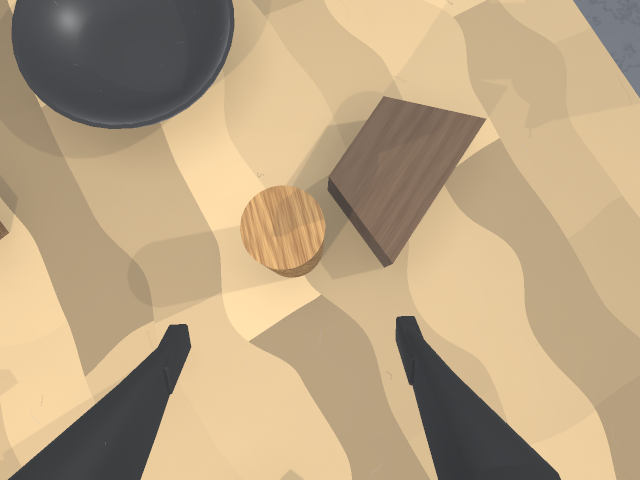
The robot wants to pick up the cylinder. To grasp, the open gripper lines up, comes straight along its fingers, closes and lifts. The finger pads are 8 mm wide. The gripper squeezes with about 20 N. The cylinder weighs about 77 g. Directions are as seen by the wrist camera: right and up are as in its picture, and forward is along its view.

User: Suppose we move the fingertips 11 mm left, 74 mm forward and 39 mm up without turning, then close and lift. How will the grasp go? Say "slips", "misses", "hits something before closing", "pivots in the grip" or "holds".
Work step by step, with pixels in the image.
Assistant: Open fingertips: (209, 235) and (352, 230)
Their height above the table: 68 mm
Way in: clear.
The fingers overlap it by 21 mm from their tips.
Width at the pads: 43 mm
Once gripped, the pads press on it head-on.
Weight: about 77 g
Center of mass: (288, 238)
The pads can hold that.
Answer: holds
